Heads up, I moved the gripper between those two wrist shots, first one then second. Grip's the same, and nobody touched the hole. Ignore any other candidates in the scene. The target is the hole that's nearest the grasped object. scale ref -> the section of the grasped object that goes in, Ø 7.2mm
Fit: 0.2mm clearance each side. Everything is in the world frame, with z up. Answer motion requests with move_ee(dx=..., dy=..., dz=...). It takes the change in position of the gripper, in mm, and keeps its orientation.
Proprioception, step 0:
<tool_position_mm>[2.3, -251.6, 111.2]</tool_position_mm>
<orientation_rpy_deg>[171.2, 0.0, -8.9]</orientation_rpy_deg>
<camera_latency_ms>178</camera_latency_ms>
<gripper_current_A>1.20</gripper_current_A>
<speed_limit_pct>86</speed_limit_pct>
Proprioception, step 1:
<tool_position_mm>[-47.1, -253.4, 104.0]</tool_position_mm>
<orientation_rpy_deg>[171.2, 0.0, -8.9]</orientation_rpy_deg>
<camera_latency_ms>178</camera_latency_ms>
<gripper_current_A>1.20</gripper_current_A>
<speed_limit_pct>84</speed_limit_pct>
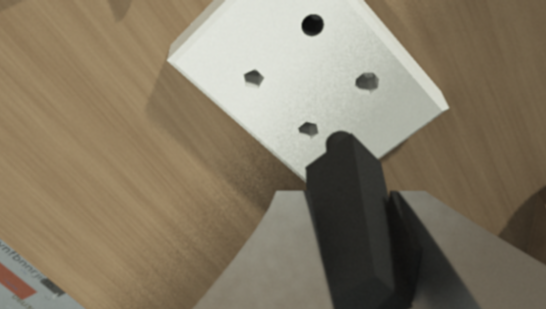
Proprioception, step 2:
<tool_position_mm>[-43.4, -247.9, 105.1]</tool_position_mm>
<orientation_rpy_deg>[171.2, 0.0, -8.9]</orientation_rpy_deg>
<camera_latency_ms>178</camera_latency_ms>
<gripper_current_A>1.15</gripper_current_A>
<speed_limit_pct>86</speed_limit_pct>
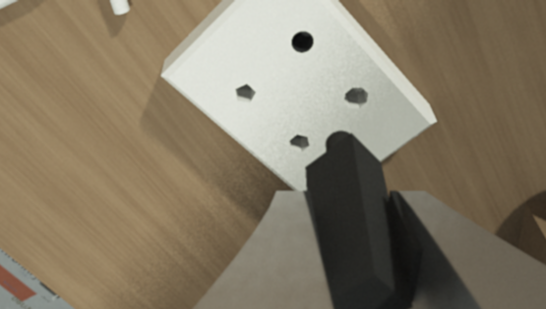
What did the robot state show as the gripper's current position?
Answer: [-43.4, -247.9, 105.1]

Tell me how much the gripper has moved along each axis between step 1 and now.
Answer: [3.7, 5.5, 1.1]

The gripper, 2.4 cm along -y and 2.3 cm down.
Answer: move_ee(dx=0.0, dy=-24.0, dz=-23.0)
